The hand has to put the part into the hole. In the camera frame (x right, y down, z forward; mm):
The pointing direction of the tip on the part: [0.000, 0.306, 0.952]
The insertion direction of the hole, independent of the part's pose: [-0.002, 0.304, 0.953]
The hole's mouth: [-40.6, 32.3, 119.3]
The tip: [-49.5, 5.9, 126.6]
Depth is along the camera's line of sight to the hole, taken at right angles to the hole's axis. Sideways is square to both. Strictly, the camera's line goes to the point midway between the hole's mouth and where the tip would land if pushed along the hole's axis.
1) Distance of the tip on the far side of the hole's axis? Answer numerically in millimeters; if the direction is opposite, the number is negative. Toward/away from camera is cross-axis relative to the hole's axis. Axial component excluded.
18.9

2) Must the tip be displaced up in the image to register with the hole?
No

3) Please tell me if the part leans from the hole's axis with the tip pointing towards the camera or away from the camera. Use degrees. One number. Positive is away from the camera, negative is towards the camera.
-0.2
